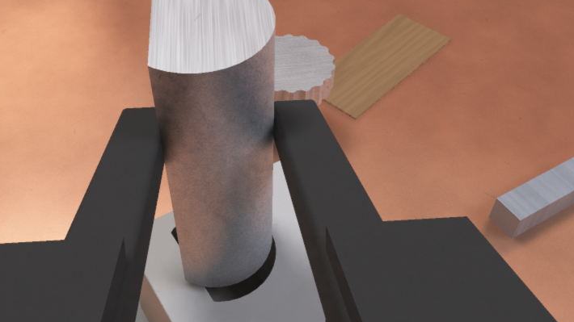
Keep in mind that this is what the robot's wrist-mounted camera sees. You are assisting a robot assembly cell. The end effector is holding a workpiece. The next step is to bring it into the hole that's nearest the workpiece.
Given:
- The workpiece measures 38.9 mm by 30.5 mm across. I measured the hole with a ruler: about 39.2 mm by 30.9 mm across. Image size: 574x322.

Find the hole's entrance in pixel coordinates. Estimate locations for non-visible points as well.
(220, 251)
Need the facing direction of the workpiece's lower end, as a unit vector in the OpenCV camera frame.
[0.01, 0.69, 0.72]
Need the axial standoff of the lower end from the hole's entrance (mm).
2.4
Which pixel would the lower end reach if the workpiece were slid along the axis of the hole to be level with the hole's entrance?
(217, 241)
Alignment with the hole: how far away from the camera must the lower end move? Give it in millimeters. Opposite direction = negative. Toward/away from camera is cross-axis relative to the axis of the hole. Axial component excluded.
-4.1
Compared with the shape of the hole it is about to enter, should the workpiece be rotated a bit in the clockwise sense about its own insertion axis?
No
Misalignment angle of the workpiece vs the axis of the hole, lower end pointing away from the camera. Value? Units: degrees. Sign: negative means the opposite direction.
1
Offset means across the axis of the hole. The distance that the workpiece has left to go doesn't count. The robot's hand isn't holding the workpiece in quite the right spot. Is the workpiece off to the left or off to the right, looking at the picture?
It's off to the left.
